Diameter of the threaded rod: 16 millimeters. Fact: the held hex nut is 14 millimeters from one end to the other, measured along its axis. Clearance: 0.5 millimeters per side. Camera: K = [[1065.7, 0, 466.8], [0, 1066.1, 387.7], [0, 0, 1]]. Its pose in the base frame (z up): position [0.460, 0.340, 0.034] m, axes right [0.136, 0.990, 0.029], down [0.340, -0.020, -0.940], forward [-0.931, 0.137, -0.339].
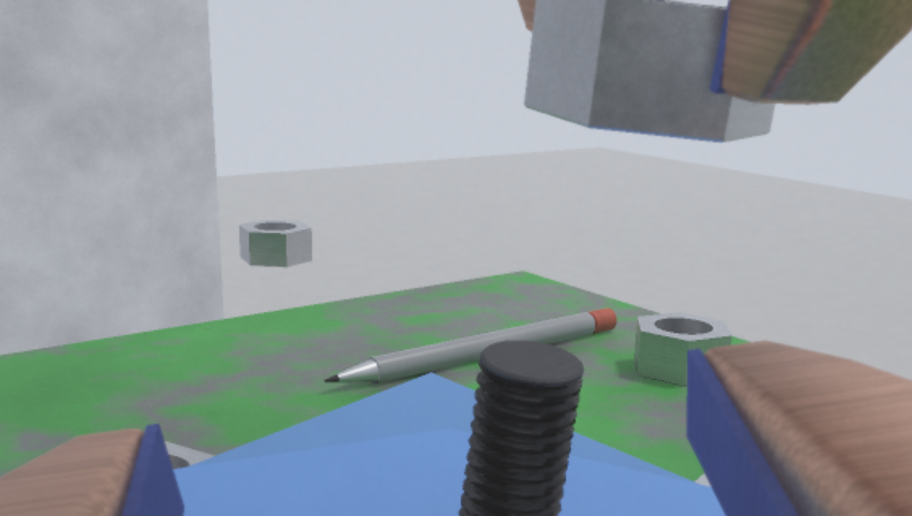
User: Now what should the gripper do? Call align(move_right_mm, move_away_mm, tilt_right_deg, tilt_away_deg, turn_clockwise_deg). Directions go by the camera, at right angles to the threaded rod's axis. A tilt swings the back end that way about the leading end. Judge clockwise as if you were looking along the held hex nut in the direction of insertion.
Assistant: align(-9.6, 13.2, 1, -2, 0)
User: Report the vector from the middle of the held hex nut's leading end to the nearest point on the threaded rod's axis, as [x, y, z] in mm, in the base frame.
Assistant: [-15.3, -5.6, 1.6]
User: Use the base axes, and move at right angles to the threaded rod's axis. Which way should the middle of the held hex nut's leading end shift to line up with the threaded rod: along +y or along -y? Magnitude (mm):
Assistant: 6 mm -y
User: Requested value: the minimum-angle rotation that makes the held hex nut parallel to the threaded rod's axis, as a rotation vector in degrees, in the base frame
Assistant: [-1, 2, 0]
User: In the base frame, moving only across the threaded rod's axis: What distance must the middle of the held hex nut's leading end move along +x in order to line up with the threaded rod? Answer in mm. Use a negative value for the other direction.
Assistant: -15
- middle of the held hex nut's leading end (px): [645, 120]
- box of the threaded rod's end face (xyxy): [483, 340, 581, 378]
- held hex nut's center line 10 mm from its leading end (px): [659, 33]
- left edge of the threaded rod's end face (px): [484, 350]
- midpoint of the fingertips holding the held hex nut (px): [662, 68]
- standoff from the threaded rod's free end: 38 mm
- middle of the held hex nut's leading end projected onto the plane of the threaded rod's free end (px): [594, 405]
